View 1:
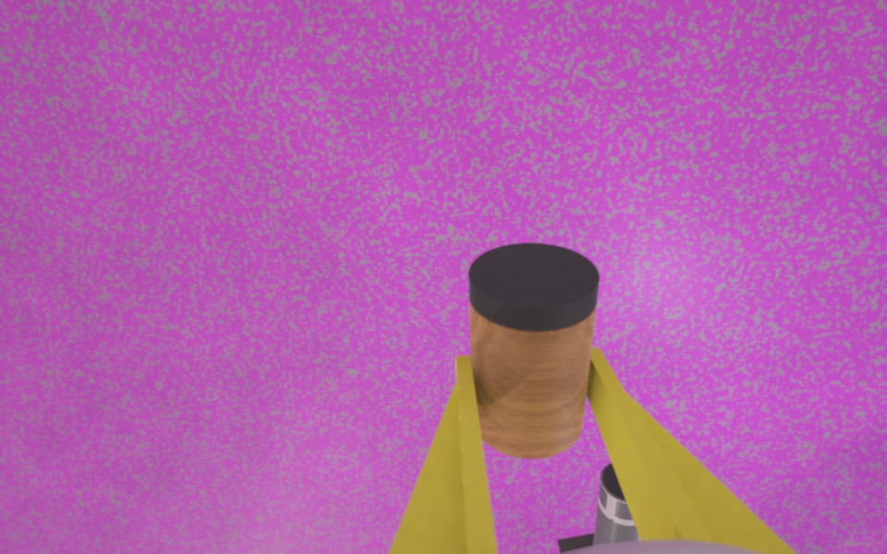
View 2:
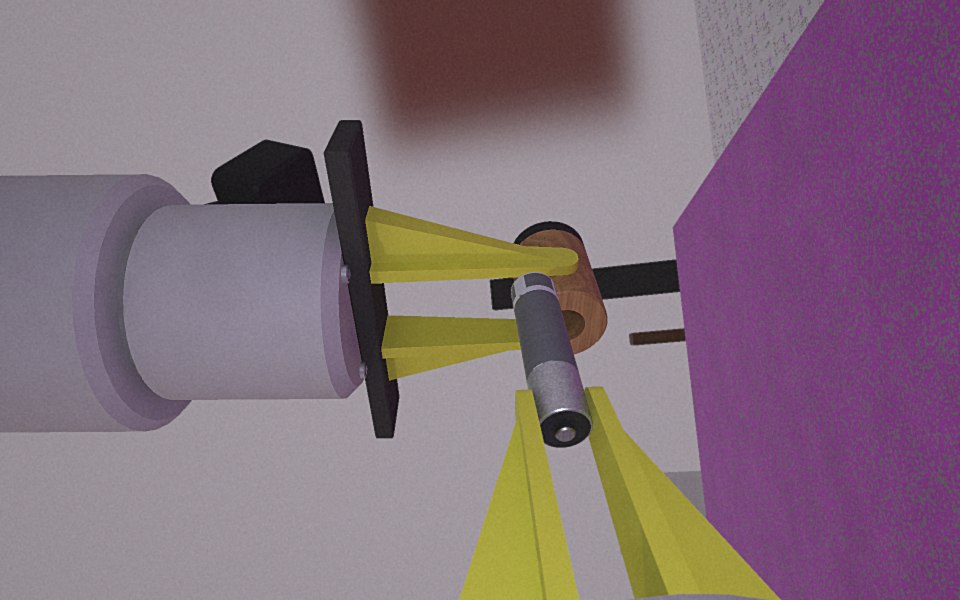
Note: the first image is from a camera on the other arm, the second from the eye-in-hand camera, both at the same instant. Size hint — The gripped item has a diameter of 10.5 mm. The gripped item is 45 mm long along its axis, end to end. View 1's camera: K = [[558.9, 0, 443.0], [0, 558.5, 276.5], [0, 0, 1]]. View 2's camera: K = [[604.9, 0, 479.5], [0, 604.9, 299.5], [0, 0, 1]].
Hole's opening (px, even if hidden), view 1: [526, 417]
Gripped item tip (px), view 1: [627, 479]
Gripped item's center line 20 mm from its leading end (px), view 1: [618, 540]
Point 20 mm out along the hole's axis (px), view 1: [523, 481]
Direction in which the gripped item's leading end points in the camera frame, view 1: [-0.07, -0.86, -0.51]
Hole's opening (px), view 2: [564, 326]
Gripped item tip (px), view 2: [532, 289]
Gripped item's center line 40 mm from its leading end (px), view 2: [561, 413]
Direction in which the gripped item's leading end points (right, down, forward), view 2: [-0.06, -0.59, 0.81]
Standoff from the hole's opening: 9 mm
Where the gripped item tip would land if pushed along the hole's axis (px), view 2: [528, 269]
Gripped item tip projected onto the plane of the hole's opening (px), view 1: [632, 450]
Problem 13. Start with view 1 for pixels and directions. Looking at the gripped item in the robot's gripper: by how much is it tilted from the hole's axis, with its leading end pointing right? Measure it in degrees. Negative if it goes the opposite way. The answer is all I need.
-1.4
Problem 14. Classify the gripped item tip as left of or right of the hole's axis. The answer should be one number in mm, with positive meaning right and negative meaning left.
21
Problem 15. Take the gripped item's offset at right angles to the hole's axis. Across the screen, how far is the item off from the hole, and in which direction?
21 mm to the right
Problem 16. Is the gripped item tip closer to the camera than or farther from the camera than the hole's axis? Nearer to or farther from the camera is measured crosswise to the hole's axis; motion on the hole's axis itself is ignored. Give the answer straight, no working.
Closer
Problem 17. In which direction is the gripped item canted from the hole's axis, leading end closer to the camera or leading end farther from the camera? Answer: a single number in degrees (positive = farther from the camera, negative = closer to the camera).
-1.4
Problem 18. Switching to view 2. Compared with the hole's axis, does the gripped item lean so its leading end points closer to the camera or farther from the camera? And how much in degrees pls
Farther, 1.5°
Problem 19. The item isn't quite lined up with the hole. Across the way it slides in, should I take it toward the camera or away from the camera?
away
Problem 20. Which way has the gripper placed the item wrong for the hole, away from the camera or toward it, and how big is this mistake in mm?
Toward the camera, 21 mm.
